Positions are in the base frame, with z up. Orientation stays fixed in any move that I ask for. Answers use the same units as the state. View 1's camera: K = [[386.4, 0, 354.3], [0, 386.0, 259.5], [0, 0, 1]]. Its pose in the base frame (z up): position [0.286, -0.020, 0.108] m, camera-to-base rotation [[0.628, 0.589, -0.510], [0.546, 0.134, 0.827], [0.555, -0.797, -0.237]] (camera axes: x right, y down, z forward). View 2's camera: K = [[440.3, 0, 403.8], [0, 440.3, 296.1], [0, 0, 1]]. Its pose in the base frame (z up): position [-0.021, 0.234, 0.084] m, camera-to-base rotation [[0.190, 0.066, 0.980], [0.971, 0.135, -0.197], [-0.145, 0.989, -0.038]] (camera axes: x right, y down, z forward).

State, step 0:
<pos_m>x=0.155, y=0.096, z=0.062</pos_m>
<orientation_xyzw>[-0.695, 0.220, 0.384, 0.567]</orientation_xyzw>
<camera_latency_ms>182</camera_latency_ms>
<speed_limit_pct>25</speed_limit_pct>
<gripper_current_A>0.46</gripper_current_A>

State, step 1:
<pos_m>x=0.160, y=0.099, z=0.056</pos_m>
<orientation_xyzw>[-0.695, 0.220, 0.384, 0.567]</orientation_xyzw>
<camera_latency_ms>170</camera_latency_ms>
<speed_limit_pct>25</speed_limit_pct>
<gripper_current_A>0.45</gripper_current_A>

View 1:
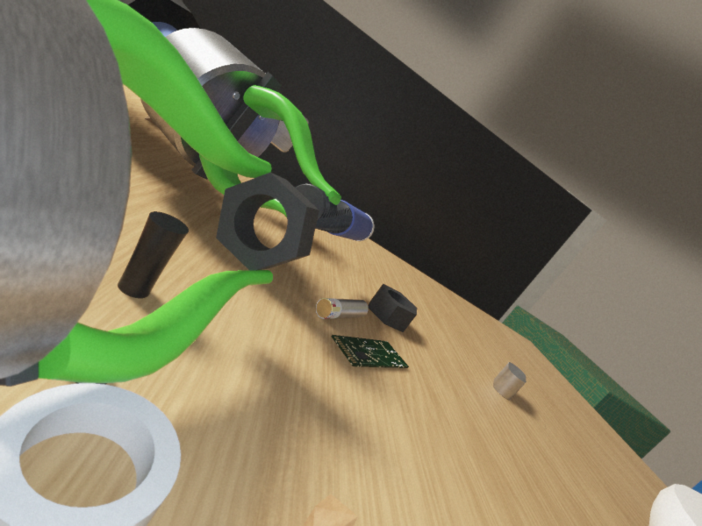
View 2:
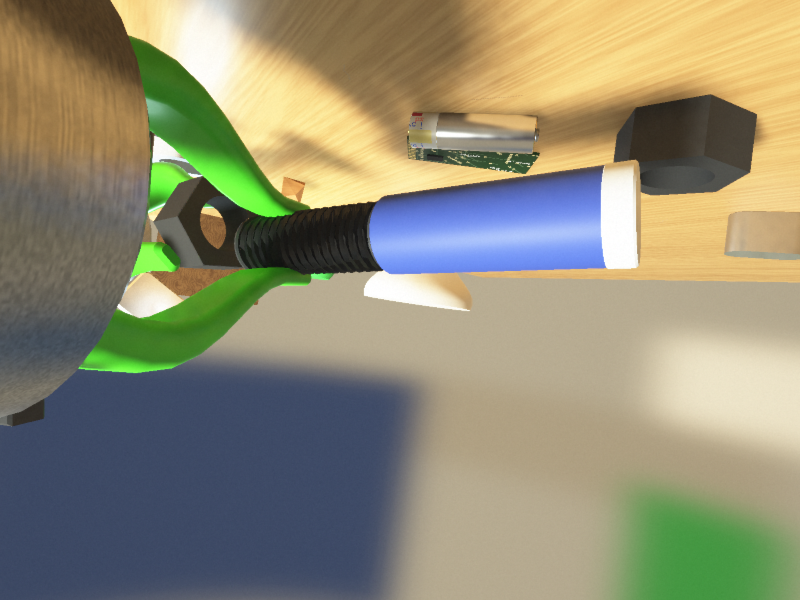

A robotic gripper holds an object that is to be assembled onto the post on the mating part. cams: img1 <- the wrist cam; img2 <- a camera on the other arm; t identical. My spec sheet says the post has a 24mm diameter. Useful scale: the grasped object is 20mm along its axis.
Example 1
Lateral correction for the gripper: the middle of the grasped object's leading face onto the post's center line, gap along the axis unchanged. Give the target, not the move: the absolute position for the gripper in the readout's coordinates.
x=0.154, y=0.098, z=0.069
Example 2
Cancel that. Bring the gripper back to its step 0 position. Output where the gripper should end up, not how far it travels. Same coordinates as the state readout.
x=0.155, y=0.096, z=0.062
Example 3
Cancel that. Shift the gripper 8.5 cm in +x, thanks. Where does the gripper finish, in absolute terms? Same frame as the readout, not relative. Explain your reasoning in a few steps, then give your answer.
Now at x=0.160, y=0.099, z=0.056
Move by x=0.085, y=0.000, z=0.000
x: 0.160 + 0.085 = 0.245
y: 0.099 + 0.000 = 0.099
z: 0.056 + 0.000 = 0.056
Answer: x=0.245, y=0.099, z=0.056
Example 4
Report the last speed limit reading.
25%
